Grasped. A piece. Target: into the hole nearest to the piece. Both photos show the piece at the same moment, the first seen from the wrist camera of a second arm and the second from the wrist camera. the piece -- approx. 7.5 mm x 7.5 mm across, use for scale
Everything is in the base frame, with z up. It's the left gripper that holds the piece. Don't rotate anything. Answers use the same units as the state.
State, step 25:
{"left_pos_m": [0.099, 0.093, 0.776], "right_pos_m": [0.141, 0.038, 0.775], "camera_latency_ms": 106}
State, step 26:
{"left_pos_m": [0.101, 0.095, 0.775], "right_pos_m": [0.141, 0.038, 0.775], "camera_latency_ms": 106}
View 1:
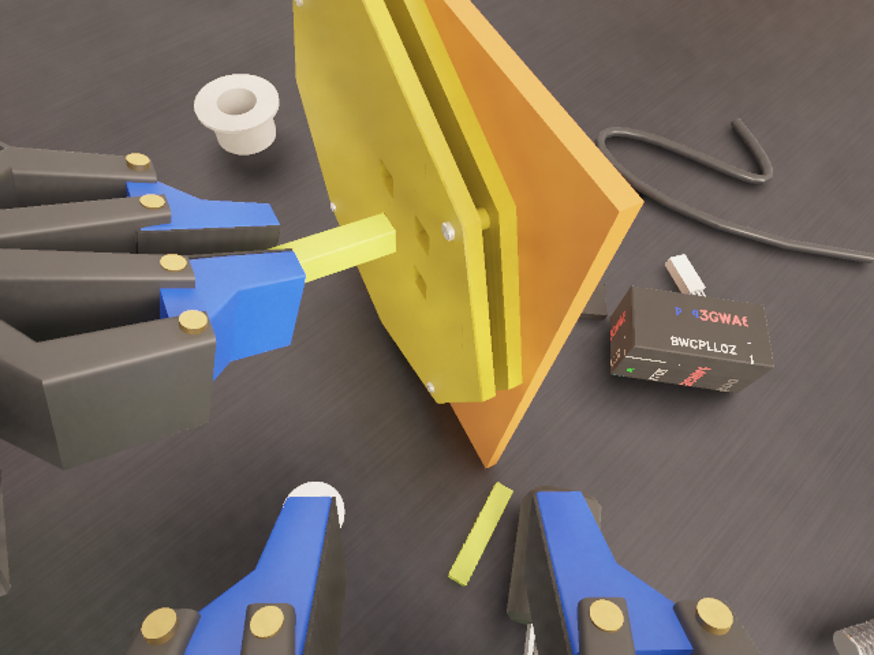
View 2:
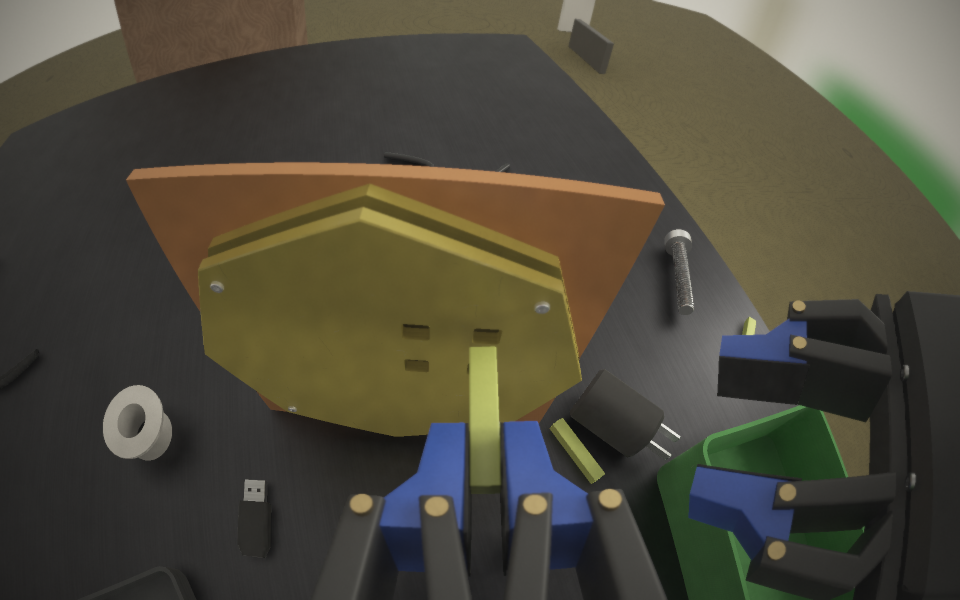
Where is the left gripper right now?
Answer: [0.101, 0.095, 0.775]
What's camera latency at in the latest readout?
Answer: 106 ms
